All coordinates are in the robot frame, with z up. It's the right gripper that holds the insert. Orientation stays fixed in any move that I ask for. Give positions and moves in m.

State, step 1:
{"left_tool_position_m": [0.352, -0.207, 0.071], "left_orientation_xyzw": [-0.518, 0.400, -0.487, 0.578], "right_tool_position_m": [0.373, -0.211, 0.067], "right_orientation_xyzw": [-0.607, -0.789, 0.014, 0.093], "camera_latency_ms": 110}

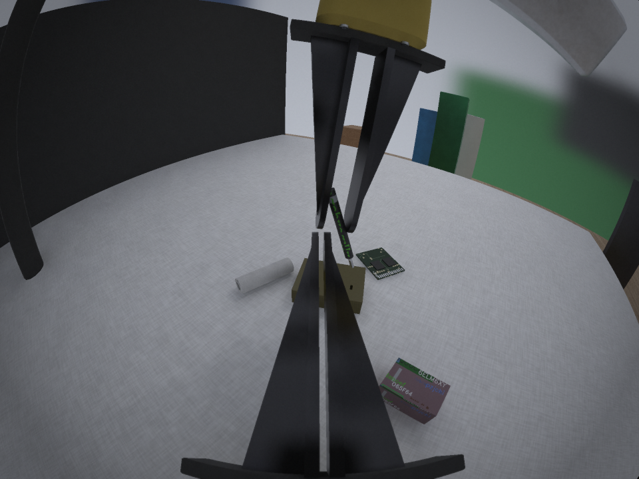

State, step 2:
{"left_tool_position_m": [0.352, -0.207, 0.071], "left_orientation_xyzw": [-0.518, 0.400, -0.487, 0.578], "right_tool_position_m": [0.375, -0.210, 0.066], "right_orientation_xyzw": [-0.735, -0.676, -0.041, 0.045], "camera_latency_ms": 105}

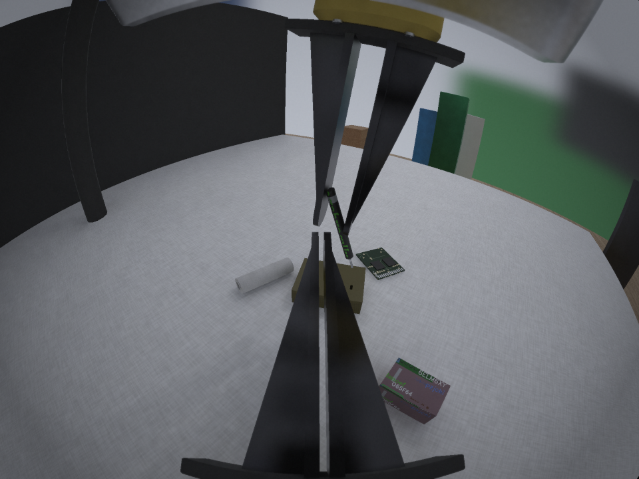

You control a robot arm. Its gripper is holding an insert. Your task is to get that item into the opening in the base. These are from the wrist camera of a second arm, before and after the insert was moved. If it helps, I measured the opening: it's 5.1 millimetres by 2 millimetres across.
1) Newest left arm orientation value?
[-0.518, 0.400, -0.487, 0.578]
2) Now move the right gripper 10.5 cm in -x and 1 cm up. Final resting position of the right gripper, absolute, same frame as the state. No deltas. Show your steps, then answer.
Now at [0.375, -0.210, 0.066]
Move by [-0.105, 0.000, 0.010]
x: 0.375 - 0.105 = 0.270
y: -0.210 + 0.000 = -0.210
z: 0.066 + 0.010 = 0.076
=> [0.270, -0.210, 0.076]
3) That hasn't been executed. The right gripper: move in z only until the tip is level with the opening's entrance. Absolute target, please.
[0.375, -0.210, 0.044]
